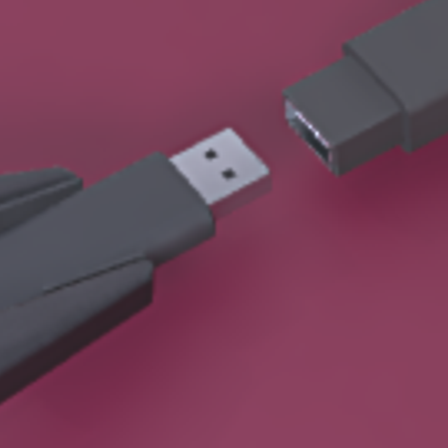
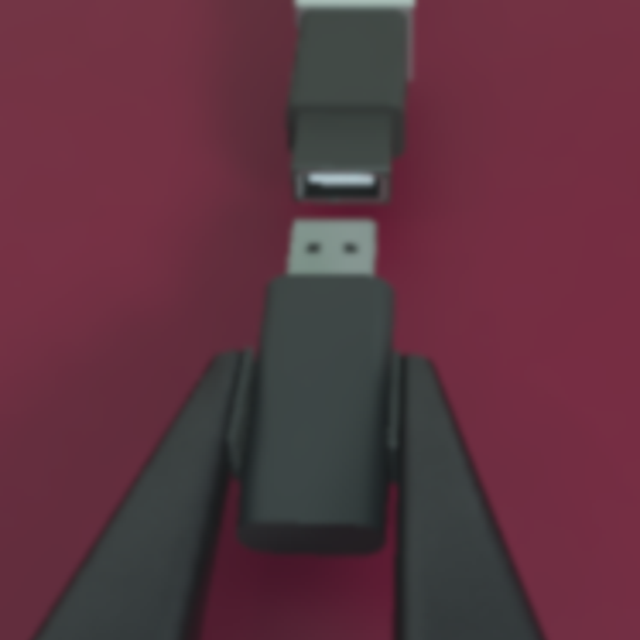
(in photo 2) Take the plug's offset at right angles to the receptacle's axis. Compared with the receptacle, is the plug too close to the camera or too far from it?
Too close
